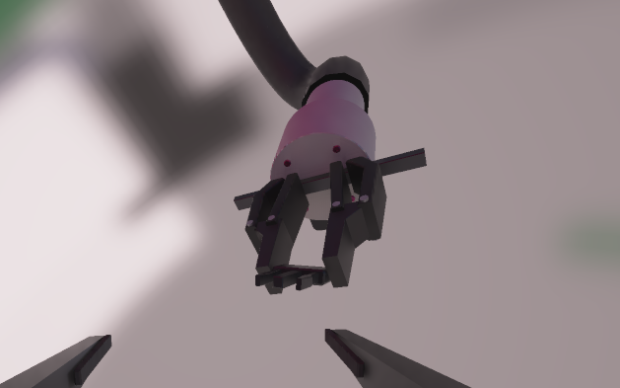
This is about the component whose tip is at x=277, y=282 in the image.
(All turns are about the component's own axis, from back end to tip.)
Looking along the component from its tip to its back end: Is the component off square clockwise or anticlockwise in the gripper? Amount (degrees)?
clockwise, 12°
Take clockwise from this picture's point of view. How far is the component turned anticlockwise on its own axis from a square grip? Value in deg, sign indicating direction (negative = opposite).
-12
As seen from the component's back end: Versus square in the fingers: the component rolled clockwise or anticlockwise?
anticlockwise
